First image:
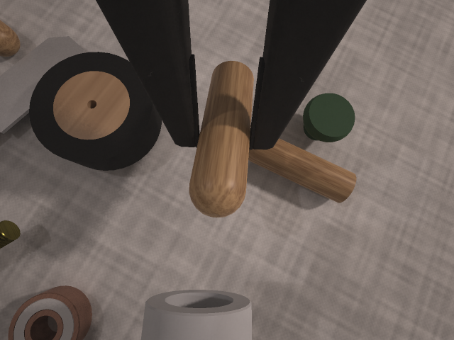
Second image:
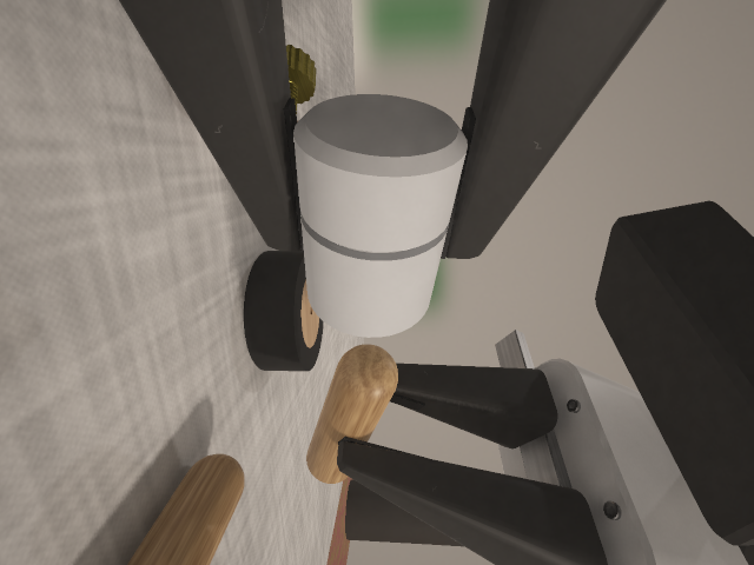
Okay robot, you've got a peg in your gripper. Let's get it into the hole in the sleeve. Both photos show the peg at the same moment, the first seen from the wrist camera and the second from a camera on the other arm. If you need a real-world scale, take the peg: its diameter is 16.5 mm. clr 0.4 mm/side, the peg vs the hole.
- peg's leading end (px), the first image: [214, 215]
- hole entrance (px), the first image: [199, 299]
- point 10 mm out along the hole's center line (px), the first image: [202, 257]
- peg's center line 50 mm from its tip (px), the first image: [231, 89]
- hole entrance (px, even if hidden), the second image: [369, 289]
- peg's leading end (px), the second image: [375, 356]
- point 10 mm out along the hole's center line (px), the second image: [367, 319]
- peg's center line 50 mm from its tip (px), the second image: [334, 450]
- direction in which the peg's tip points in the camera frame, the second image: [0.27, -0.74, -0.62]
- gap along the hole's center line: 20.9 mm
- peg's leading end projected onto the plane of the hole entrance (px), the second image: [381, 299]
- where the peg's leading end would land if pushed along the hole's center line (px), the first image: [210, 301]
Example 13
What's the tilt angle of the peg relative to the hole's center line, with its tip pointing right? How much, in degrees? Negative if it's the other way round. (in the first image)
-5
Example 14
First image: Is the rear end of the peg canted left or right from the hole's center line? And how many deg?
right, 5°
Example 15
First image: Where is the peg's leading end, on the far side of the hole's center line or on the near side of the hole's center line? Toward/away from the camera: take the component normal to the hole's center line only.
near side
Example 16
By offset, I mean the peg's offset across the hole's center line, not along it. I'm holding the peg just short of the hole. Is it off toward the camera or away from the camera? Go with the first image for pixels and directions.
It's off toward the camera.
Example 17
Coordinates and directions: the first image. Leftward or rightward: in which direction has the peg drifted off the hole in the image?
Rightward
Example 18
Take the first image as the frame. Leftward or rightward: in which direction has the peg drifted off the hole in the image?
Rightward
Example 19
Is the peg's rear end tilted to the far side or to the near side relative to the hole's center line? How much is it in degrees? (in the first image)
far side, 12°
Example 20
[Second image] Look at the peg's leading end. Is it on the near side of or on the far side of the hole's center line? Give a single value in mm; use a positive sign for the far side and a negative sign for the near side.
-2.7
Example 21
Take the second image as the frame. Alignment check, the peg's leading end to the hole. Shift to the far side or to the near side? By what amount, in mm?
far side, 2.7 mm
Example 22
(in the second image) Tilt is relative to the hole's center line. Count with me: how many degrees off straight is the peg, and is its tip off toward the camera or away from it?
5 degrees, away from the camera.
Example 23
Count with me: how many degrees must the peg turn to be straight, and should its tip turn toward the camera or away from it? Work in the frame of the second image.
5 degrees, toward the camera.
